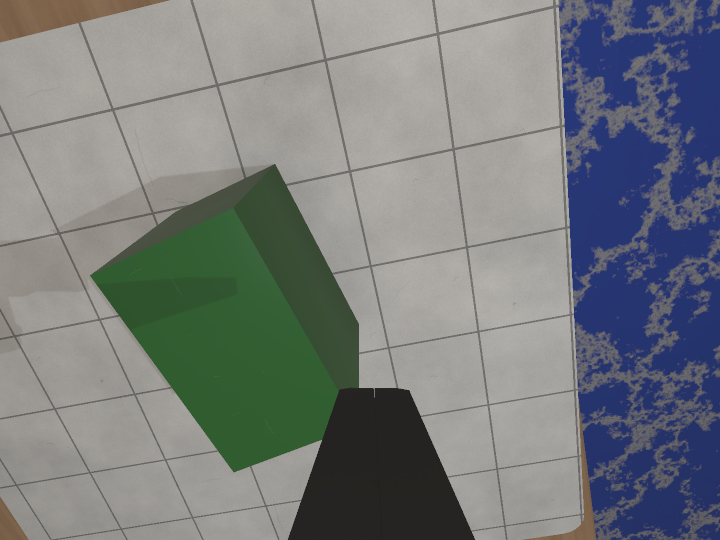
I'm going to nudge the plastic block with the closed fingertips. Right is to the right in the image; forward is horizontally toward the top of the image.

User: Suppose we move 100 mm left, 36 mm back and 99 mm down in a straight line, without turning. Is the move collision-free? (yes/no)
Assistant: no
